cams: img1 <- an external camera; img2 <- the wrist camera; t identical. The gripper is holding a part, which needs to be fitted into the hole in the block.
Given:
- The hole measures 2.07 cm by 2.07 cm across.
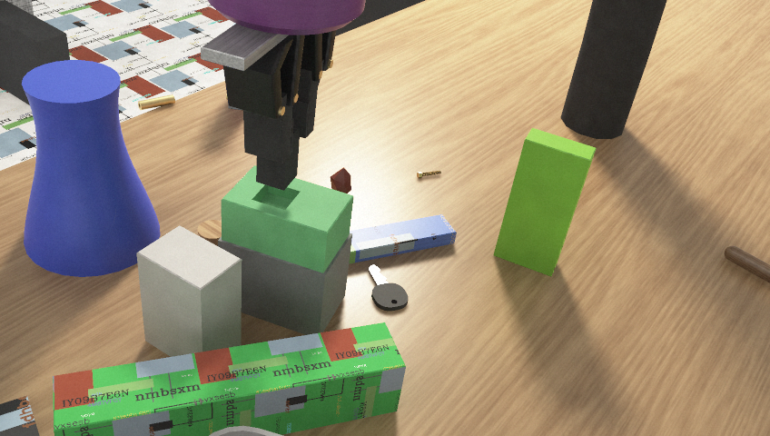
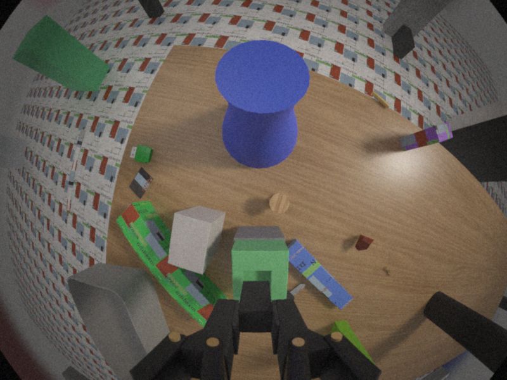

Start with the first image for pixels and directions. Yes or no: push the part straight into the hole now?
Yes. It's lined up and straight, so guide it straight in.
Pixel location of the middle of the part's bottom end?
(276, 179)
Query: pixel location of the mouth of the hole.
(276, 195)
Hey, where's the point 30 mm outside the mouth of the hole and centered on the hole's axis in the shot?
(278, 150)
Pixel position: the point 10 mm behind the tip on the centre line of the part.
(277, 164)
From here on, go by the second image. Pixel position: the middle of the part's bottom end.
(256, 291)
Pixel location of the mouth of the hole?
(257, 283)
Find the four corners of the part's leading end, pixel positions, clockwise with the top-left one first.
(243, 280), (269, 280), (268, 301), (243, 301)
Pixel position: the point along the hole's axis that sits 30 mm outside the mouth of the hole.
(257, 306)
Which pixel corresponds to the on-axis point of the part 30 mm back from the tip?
(255, 319)
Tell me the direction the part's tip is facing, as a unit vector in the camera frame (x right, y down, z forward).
[0.01, -0.01, 1.00]
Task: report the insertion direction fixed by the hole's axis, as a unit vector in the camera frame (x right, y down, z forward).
[0.01, -0.01, 1.00]
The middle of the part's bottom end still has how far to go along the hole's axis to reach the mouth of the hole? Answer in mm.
11.8 mm
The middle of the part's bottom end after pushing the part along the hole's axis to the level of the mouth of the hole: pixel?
(256, 283)
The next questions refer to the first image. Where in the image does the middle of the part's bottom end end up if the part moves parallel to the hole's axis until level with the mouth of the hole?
(276, 196)
